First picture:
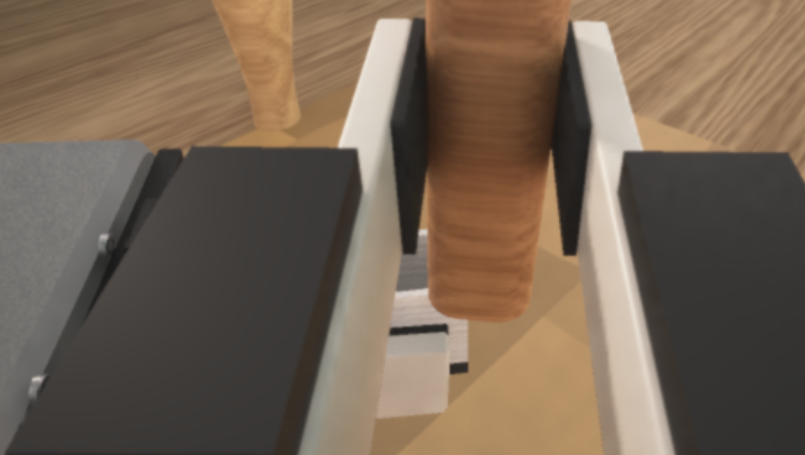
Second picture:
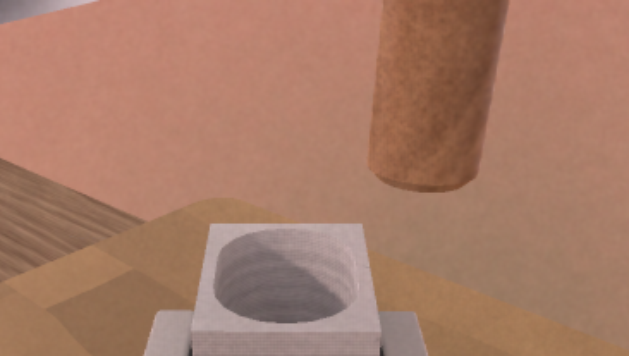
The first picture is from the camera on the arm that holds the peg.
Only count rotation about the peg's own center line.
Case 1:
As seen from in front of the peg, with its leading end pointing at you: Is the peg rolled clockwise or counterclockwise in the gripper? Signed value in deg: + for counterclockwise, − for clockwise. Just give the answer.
4
